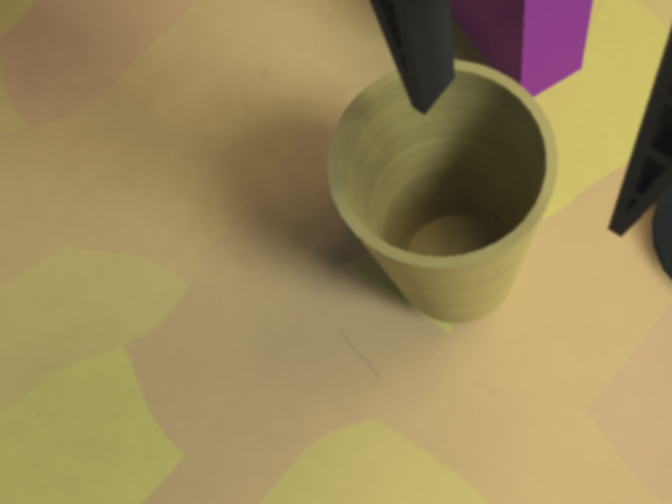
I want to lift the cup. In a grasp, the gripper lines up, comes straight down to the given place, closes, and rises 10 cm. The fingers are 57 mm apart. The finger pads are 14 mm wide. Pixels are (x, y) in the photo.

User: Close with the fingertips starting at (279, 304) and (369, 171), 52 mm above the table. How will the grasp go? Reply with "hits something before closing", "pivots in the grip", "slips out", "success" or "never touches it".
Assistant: hits something before closing
